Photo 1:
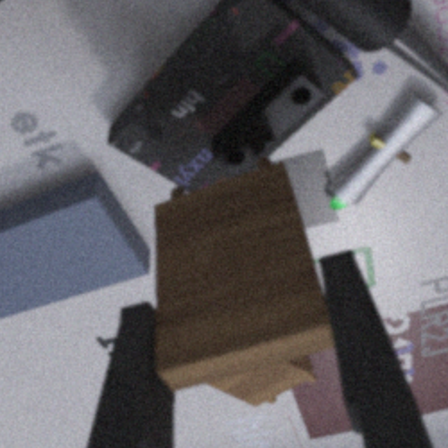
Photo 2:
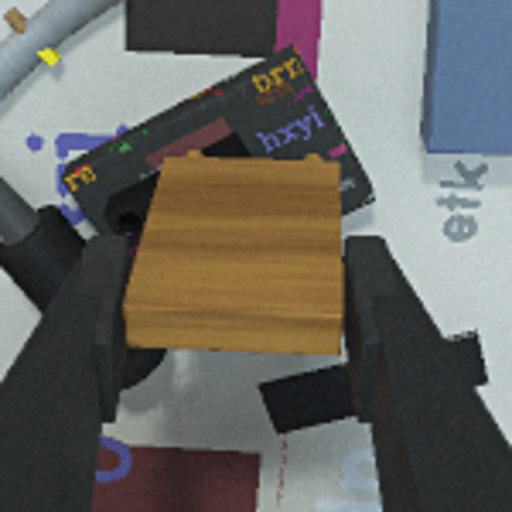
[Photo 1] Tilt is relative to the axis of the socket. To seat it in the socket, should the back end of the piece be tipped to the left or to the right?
left
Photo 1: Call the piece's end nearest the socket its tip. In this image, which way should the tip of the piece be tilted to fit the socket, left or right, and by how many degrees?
Right, 2.0 degrees
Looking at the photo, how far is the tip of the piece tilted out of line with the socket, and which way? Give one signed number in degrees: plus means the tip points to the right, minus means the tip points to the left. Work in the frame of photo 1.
-2.0°
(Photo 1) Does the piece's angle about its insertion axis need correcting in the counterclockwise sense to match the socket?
Yes.
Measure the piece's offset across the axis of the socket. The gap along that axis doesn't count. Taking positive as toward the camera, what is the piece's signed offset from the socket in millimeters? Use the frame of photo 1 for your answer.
-13.7 mm
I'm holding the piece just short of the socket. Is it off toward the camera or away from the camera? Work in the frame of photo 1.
It's off away from the camera.
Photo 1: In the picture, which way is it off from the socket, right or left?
left
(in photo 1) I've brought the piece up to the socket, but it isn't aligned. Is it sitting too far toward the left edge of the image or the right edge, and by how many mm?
The left edge, 14.9 mm
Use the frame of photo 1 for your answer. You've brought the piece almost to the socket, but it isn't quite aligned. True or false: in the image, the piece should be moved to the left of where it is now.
False
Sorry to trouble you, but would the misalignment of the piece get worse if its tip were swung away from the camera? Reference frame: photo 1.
Yes
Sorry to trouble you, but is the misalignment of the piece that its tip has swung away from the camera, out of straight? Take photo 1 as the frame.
Yes
